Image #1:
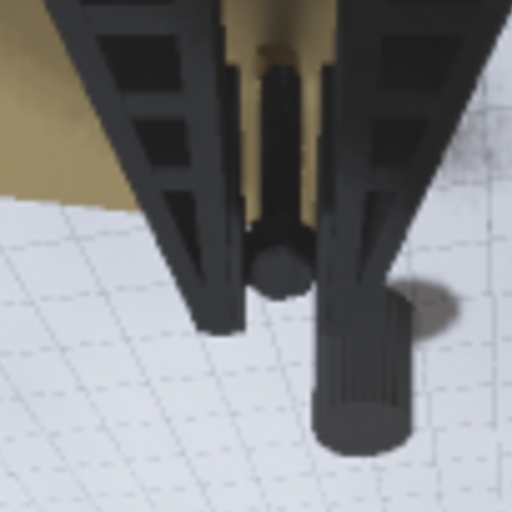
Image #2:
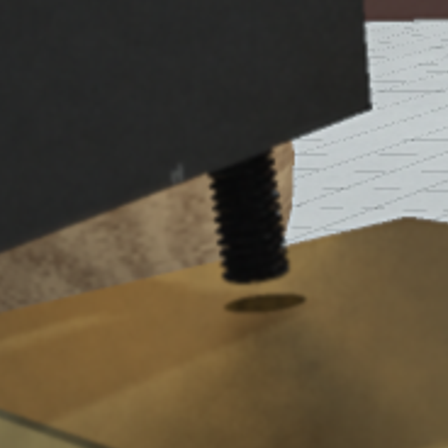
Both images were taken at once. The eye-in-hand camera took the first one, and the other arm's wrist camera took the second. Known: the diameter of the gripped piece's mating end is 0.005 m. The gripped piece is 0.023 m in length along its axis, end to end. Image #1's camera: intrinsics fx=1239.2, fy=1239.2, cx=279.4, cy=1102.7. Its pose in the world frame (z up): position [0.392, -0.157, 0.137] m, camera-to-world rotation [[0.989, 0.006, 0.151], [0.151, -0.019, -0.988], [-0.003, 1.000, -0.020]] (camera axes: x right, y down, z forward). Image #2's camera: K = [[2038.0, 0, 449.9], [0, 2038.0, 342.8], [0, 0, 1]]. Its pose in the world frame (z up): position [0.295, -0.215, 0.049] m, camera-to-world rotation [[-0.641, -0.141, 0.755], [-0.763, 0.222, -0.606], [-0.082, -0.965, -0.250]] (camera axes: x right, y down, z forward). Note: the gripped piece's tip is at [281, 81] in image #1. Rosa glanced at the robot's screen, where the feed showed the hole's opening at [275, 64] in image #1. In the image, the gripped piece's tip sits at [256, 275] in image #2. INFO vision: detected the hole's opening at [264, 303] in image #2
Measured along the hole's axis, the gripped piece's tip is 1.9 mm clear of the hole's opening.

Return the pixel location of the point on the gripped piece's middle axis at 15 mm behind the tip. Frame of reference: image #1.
[280, 207]
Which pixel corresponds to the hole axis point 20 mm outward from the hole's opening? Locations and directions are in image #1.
[275, 238]
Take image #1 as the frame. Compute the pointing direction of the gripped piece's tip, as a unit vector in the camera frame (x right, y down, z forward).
[0.01, -1.00, 0.07]
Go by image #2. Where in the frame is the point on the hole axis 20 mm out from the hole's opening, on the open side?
[234, 17]
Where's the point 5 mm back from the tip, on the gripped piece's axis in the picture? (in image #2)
[246, 206]
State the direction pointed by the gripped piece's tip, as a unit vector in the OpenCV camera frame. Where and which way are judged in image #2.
[0.11, 0.95, 0.29]
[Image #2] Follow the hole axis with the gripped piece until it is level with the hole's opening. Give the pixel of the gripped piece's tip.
[259, 301]
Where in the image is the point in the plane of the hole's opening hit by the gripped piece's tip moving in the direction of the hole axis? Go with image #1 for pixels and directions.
[281, 65]
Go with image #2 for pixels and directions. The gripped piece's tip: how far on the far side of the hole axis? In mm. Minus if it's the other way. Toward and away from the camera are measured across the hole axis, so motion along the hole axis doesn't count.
0.6
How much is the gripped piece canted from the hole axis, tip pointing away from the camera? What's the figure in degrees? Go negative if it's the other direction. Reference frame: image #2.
2.1
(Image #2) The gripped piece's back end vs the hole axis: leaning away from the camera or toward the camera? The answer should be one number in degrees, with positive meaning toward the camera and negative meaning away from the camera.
2.1
